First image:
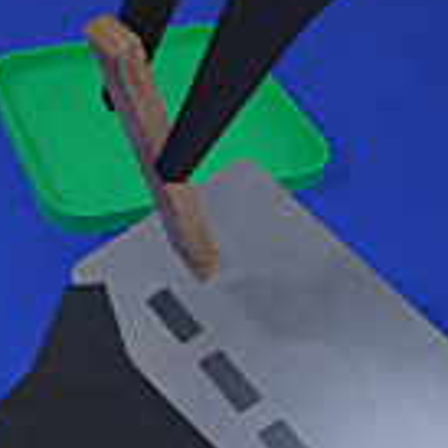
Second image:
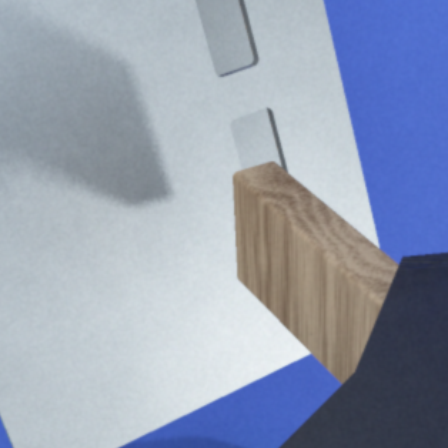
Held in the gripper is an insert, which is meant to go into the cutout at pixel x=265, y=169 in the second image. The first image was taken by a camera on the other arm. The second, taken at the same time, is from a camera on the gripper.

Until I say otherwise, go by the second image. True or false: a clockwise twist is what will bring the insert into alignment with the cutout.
False

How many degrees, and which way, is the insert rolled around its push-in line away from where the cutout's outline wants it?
6.0° clockwise.

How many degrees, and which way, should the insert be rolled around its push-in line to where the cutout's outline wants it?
6.0° counterclockwise.

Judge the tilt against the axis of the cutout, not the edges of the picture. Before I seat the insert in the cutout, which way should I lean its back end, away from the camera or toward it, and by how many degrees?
Toward the camera, by 11.1 degrees.

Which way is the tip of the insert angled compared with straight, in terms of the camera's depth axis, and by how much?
Toward the camera, 11.1°

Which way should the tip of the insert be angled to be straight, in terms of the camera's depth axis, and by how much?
Away from the camera, 11.1°

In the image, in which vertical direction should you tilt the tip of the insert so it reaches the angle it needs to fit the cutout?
Down

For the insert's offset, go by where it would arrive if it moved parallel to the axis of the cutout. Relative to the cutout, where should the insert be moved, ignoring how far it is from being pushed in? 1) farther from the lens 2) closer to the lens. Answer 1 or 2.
1

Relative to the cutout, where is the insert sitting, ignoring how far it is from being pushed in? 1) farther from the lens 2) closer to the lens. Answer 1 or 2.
2

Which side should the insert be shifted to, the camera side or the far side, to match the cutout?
The far side, 11 mm.

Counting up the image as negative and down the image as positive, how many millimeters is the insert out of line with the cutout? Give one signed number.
+11 mm

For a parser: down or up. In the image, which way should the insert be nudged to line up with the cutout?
up

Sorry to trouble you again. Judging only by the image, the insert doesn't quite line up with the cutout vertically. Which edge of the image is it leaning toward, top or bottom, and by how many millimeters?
Bottom, 11 mm
